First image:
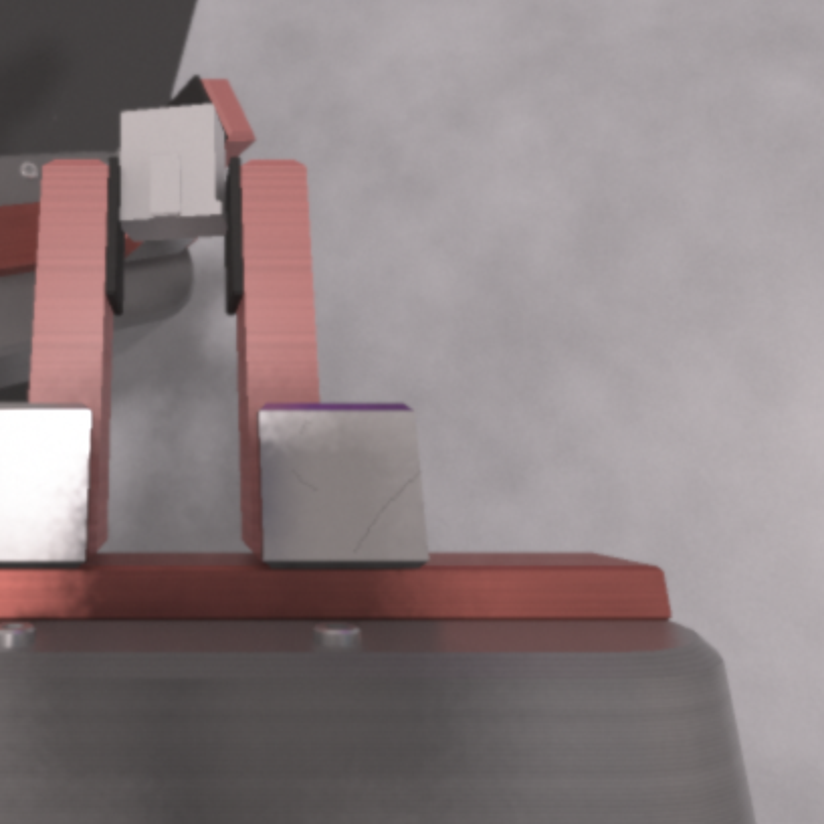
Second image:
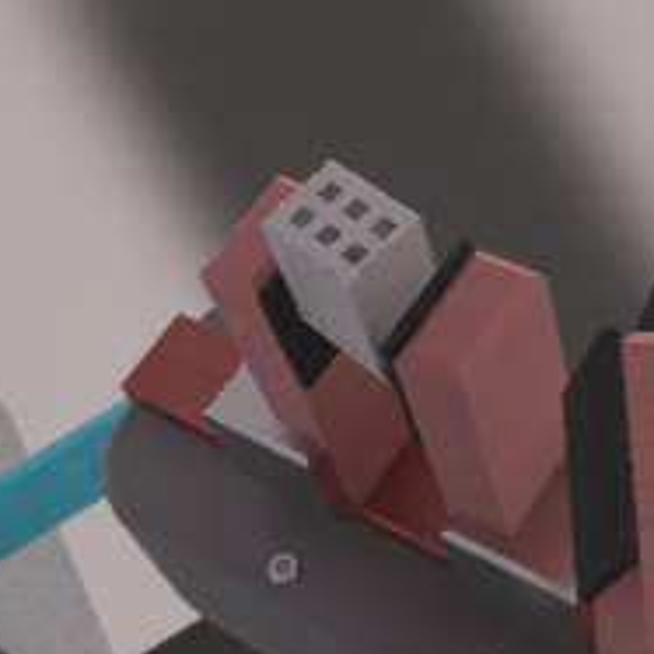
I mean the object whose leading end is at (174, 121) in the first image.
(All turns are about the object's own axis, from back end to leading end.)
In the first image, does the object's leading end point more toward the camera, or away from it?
away
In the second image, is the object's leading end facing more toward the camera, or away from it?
toward
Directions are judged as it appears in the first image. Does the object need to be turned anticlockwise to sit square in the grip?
no
